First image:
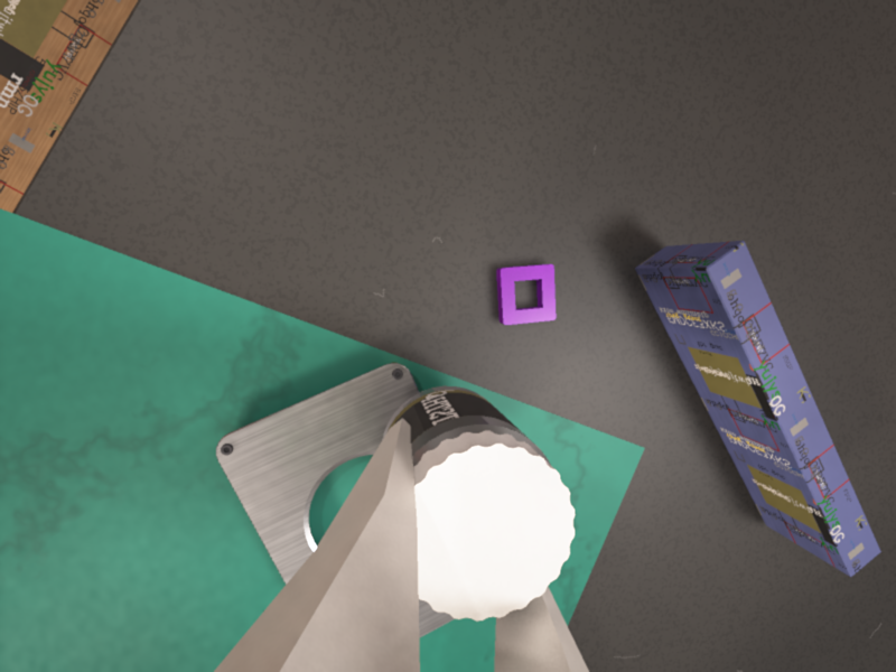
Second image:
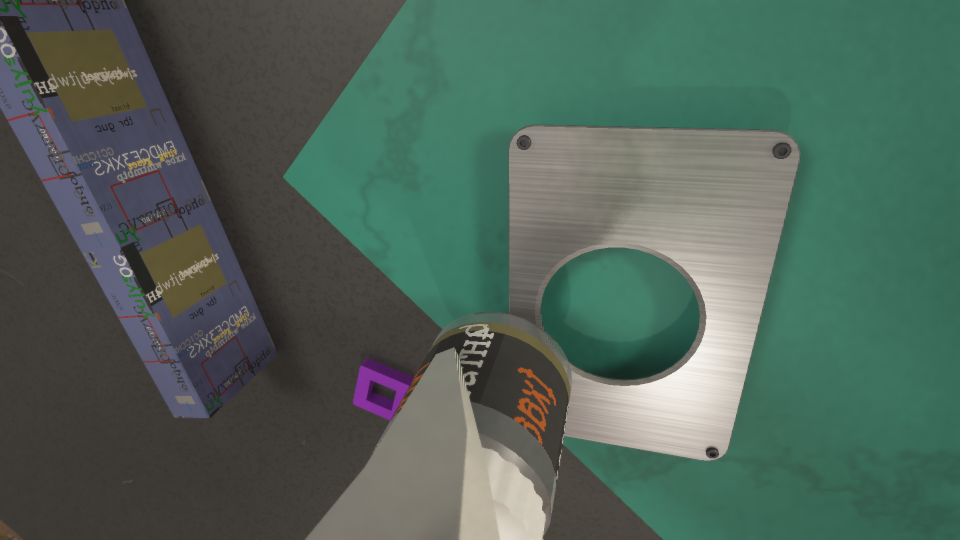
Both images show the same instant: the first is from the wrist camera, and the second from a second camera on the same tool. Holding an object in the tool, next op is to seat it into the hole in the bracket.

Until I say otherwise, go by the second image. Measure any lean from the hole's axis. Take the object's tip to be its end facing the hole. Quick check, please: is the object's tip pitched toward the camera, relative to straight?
Yes
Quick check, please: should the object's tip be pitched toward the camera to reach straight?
No
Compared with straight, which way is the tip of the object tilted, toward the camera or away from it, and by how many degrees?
Toward the camera, 2.1°
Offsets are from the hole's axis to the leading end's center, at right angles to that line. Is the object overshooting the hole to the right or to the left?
left
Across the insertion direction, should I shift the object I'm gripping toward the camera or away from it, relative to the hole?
I should shift it toward the camera.
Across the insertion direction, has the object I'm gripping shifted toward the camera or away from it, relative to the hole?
It has shifted away from the camera.
